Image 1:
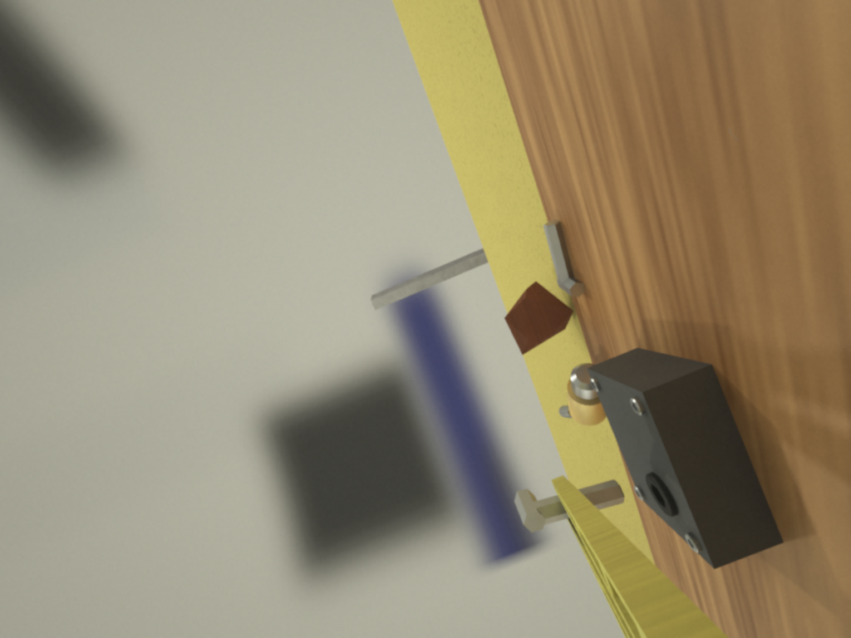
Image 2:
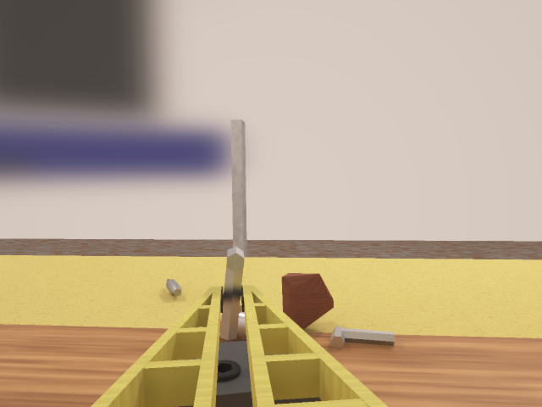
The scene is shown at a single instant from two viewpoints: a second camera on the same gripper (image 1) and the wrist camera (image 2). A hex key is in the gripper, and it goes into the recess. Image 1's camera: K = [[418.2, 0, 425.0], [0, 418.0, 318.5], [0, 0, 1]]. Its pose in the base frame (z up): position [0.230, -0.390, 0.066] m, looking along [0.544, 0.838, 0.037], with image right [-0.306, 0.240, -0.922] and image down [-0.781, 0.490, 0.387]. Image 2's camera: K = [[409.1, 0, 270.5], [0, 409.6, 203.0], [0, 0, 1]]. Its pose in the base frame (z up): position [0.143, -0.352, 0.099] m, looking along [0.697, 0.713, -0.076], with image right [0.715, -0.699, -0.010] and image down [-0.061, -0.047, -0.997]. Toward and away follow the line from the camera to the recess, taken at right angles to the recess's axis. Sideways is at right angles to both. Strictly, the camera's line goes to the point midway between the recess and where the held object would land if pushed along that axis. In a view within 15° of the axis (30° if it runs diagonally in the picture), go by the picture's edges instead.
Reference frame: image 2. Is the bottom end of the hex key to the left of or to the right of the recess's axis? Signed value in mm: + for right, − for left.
2.3
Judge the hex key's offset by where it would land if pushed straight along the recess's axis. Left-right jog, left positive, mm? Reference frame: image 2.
2.3 mm
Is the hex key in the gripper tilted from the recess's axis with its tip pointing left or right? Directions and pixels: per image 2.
Left
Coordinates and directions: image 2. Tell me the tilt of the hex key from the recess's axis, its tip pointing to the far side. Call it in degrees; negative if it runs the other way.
0
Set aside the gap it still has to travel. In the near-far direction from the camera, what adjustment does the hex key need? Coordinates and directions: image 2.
Move it nearer the camera.
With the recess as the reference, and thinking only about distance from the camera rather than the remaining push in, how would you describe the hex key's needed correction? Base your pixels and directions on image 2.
Closer to the camera
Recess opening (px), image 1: (658, 495)
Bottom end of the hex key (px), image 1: (619, 490)
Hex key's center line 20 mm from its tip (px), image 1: (563, 506)
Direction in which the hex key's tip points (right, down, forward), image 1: [0.96, -0.28, -0.03]
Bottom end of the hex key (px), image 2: (228, 337)
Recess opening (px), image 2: (222, 367)
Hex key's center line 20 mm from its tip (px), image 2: (232, 288)
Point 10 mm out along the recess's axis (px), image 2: (222, 342)
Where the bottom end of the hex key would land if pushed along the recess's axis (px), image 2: (228, 360)
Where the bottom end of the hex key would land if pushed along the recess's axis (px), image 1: (645, 480)
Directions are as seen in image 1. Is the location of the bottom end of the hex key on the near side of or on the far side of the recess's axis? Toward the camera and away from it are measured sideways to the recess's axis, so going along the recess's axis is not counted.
Far side
